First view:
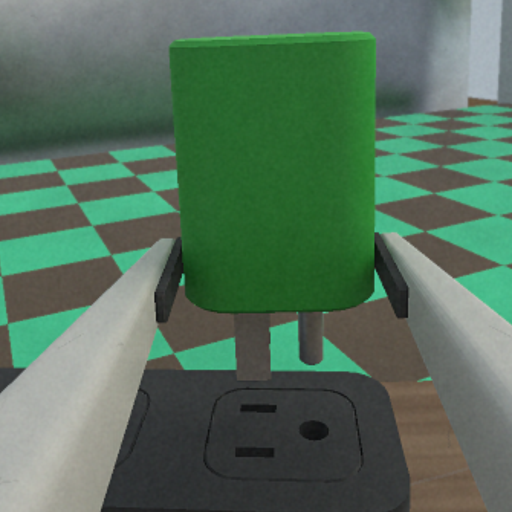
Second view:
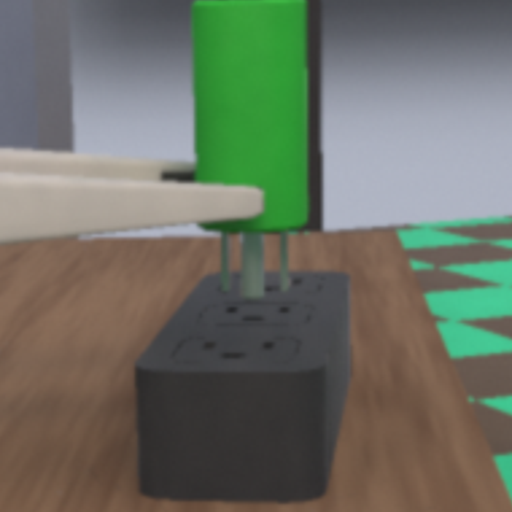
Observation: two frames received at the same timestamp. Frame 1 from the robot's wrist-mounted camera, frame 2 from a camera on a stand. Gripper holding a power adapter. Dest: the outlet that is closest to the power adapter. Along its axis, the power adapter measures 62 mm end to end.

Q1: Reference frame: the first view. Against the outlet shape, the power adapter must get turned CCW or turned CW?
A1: CW
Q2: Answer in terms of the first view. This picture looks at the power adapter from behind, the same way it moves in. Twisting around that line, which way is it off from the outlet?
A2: Counterclockwise.
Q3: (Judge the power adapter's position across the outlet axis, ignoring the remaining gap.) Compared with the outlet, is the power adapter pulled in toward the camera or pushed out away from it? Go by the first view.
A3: Pushed out
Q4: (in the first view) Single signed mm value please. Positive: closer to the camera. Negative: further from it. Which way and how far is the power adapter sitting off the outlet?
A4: -4
